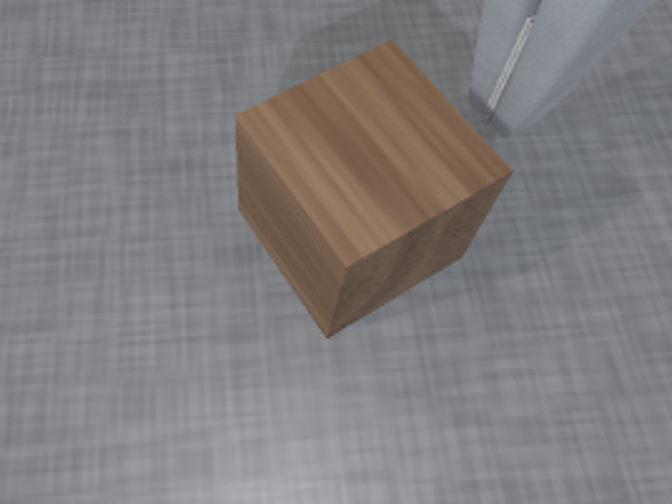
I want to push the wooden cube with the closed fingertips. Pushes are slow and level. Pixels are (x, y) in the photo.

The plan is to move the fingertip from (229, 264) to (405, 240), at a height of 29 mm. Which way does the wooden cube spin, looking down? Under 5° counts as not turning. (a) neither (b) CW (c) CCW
c
